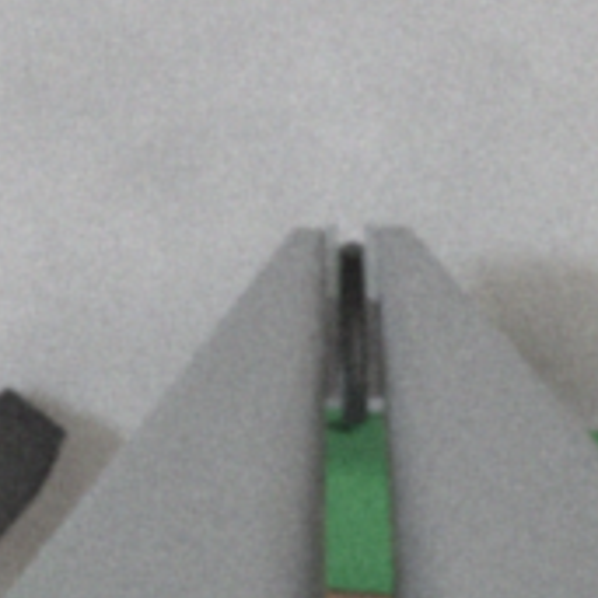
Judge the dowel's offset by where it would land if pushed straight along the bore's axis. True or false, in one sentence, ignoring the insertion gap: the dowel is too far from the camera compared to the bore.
True, it is too far from the camera.

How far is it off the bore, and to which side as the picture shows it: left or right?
1 mm to the right

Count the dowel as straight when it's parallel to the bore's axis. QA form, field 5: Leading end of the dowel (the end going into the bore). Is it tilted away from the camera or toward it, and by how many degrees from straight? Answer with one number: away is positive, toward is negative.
8°

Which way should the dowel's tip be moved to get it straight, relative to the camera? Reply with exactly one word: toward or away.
toward

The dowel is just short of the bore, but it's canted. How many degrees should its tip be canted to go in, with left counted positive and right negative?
+6°
